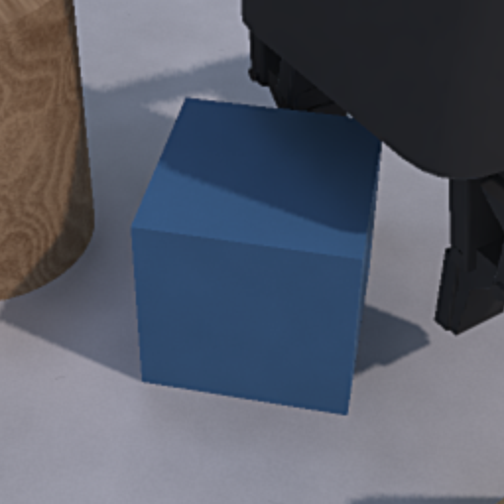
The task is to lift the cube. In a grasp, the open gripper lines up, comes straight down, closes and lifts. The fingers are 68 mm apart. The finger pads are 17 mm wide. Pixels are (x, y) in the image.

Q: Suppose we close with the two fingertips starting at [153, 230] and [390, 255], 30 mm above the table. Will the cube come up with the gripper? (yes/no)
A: yes
